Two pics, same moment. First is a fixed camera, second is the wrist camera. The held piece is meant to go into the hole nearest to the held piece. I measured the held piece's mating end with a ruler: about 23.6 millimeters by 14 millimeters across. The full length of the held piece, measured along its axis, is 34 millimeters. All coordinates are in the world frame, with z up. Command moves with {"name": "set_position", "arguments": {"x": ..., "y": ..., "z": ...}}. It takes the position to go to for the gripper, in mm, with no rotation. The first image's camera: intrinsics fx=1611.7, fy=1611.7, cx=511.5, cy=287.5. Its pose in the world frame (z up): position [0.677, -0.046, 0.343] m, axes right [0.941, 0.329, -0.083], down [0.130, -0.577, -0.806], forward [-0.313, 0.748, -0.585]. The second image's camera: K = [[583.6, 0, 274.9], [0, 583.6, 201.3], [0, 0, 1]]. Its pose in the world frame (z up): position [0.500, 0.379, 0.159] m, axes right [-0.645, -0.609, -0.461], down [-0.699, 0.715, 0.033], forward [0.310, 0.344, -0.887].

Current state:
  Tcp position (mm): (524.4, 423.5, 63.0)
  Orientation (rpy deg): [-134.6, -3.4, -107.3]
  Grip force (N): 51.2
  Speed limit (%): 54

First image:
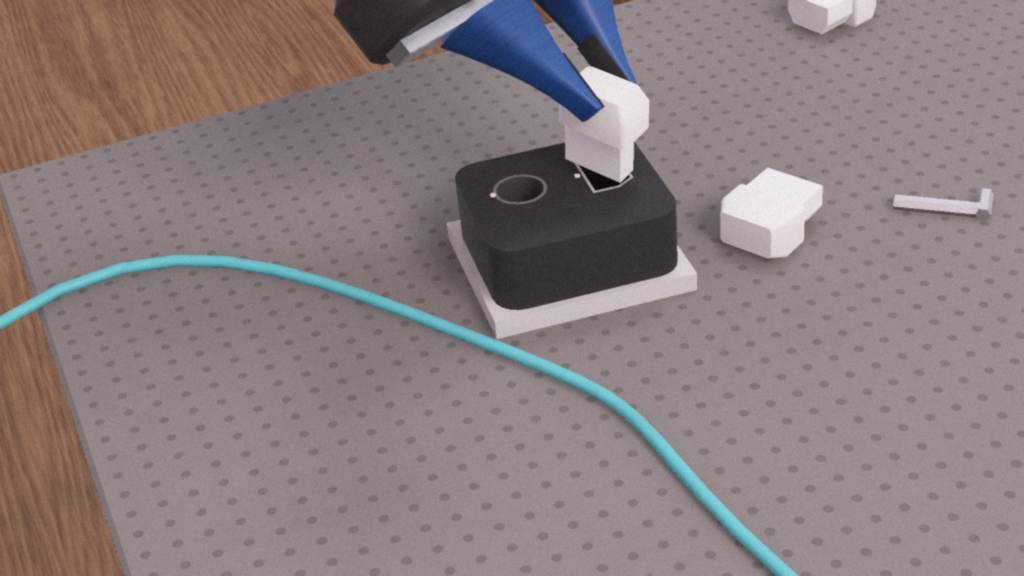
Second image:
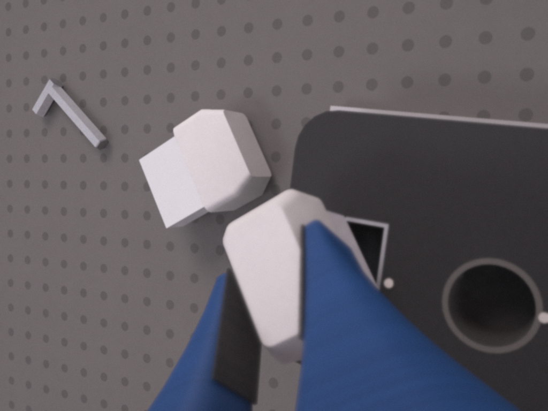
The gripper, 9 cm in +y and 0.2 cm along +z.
{"name": "set_position", "arguments": {"x": 524.4, "y": 513.5, "z": 65.0}}

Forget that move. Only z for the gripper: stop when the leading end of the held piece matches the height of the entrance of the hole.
{"name": "set_position", "arguments": {"x": 524.4, "y": 423.5, "z": 59.0}}
